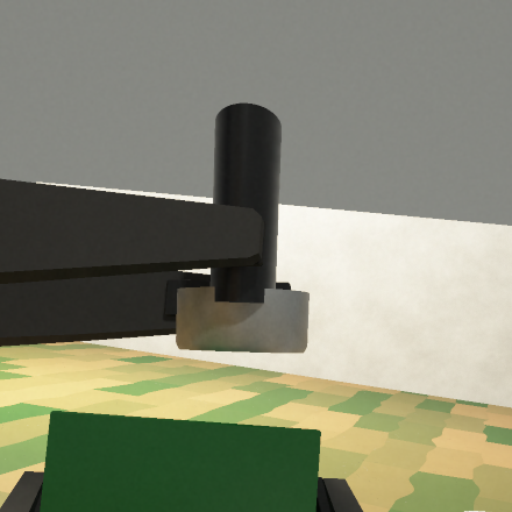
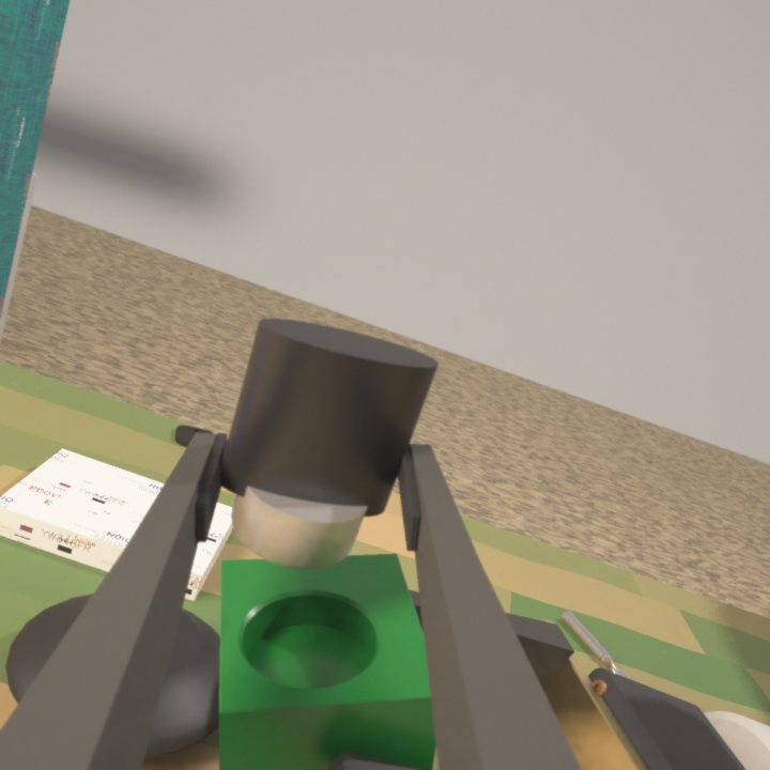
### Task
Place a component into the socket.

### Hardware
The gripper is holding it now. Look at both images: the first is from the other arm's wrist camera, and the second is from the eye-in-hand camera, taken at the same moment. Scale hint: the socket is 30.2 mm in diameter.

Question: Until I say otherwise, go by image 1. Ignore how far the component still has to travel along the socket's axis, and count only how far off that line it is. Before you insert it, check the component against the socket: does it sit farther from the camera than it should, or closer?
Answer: Farther
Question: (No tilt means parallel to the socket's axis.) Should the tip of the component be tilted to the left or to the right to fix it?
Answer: The tip should be tilted to the left.
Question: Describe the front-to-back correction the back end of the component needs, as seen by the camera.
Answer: Leaning away from the camera
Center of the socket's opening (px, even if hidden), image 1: (175, 433)
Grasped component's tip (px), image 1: (241, 351)
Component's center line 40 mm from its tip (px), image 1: (247, 163)
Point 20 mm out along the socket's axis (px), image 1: (183, 341)
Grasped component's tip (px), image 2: (292, 530)
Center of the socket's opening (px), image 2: (310, 635)
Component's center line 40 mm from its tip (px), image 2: (341, 375)
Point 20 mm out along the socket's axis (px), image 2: (314, 561)
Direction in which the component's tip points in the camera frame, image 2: [-0.30, 0.88, 0.37]
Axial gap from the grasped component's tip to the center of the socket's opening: 19.6 mm
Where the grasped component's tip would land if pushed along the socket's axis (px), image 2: (288, 600)
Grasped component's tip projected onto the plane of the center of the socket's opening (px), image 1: (234, 440)
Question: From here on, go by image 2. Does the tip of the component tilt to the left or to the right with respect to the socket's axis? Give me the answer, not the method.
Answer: Left
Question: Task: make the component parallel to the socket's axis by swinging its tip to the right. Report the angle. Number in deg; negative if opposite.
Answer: 13
